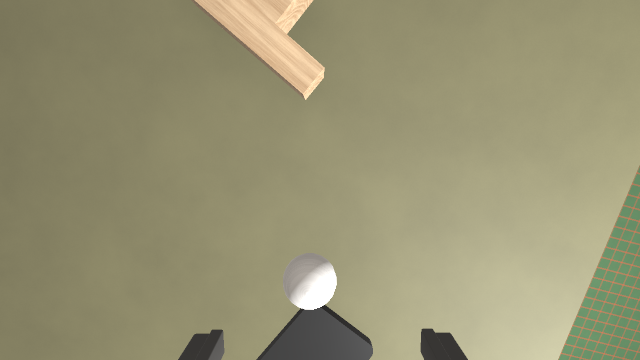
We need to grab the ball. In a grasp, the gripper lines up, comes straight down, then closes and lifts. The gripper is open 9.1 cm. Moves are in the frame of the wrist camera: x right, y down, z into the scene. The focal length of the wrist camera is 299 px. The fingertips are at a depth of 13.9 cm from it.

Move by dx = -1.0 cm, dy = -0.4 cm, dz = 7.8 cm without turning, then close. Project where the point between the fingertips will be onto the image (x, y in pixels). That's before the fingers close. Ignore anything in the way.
(307, 276)

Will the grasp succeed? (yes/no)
yes

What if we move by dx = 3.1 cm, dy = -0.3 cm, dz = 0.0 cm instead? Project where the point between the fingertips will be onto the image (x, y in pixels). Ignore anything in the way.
(390, 334)

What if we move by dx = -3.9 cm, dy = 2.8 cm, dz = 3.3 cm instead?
(253, 358)
